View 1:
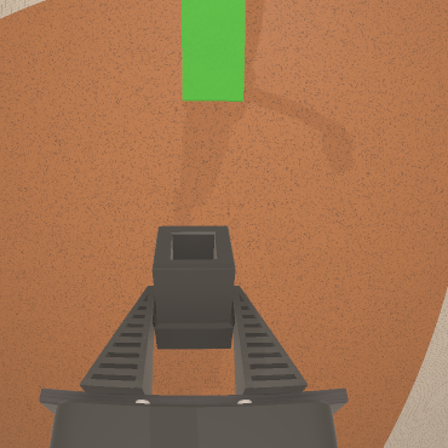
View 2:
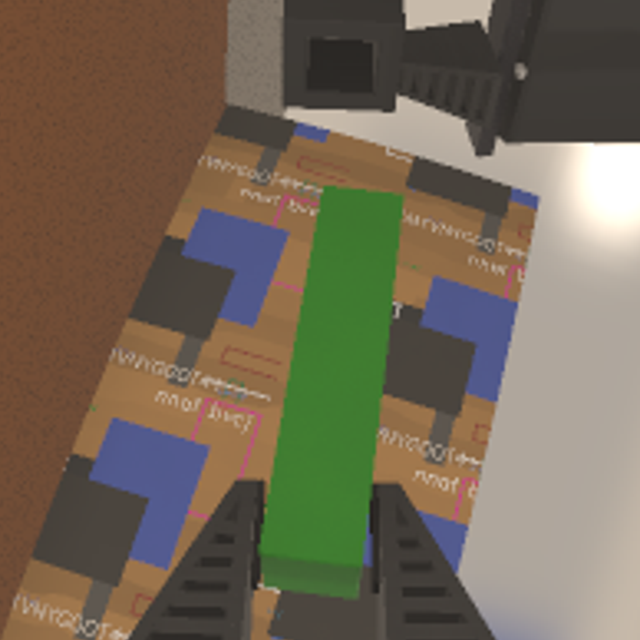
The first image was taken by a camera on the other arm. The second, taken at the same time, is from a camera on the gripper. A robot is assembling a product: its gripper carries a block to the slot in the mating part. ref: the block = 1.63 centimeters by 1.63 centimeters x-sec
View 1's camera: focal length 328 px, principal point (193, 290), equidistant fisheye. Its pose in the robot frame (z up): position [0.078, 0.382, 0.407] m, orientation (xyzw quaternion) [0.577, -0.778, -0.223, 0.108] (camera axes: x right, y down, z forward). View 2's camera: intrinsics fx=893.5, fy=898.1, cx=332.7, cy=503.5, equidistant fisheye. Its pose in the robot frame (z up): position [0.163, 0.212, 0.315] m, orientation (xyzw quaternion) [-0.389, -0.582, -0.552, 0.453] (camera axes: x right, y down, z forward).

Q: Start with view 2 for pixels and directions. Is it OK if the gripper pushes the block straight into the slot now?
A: Not yet. Swing the block's tail end 6° right, pivoting on its tip. Move the block 4.7 mm left and 4.8 mm to the far side. Then push it straight in.
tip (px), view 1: (210, 99)
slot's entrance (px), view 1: (193, 244)
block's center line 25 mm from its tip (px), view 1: (211, 18)
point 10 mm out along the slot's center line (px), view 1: (193, 222)
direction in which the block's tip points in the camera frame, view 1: [0.00, 0.81, 0.59]
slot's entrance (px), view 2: (341, 68)
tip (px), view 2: (361, 215)
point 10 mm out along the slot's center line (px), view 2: (341, 93)
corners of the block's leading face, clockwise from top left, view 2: (323, 183), (404, 193), (397, 245), (321, 236)
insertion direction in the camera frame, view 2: [0.02, -0.91, 0.40]
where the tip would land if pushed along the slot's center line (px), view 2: (360, 53)
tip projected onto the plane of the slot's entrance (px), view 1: (207, 251)
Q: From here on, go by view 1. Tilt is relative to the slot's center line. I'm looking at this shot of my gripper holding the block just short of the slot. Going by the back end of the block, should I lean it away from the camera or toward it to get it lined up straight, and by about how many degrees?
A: Toward the camera, 6°
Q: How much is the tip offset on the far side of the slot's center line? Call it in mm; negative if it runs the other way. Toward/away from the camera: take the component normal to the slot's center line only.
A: -4.3
